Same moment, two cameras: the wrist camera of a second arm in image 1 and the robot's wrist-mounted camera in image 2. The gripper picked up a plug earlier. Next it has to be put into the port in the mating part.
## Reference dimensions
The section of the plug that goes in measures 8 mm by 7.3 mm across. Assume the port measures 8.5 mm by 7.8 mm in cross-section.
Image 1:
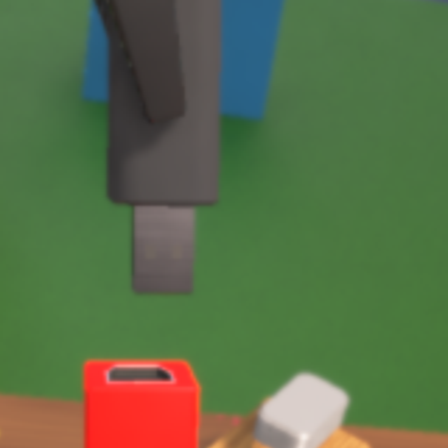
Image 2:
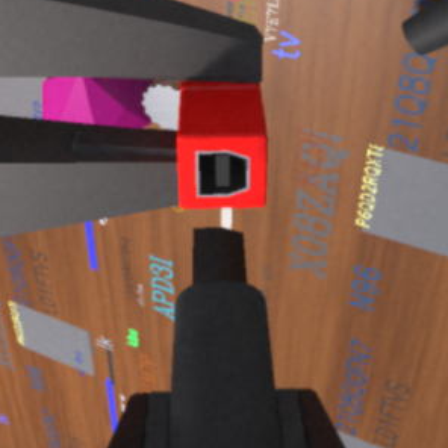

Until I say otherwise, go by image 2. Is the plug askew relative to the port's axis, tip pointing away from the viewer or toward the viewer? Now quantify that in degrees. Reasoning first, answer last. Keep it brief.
Tip at (218, 246)
20 mm back along its center line: (222, 379)
If it were straight, that would be at (222, 379)
The difference has a component of 0.0 px toward the viewer
At about 5.59 px/mm, that's 0.0 / 5.59 = 0.0 mm
Its tail end leans asin(0.0 / 20) = 0° that way
Answer: 0 degrees
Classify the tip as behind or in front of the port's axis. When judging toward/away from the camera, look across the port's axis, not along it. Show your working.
Image 2: tip at (218, 246), port at (222, 173)
Image 1: tip at (160, 289), port at (138, 373)
Let g be the gap along the axis, d the offset away from image 2's camera, and s the offset to the right in image 2
s ≈ -1.1 mm
In image 2 it looks 10.1 mm out along the axis: 0.65 g + 0.76 d + 0.01 s = 10.1
In image 1 it looks 11.7 mm out along the axis: 0.97 g + 0.03 d + 0.26 s = 11.7
Solving: g = 12.3 mm, d = 2.8 mm
Answer: Behind
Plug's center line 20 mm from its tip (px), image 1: (162, 143)
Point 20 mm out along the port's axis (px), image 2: (227, 276)
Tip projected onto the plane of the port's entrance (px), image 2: (216, 187)
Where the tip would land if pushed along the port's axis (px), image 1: (158, 375)
